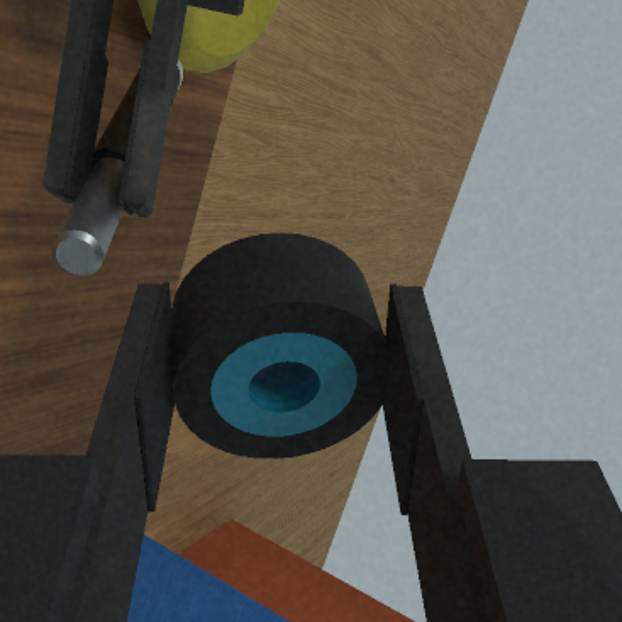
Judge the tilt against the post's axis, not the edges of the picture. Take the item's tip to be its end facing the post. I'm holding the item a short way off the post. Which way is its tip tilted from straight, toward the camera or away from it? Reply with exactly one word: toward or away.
toward
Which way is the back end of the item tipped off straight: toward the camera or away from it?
The back end is tipped away from the camera.
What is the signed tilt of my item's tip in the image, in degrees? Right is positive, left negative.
-9°
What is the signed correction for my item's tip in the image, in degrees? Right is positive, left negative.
9°
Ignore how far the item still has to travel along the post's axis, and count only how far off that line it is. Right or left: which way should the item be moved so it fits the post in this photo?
left
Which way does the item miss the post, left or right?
right
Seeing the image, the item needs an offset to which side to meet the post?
The left
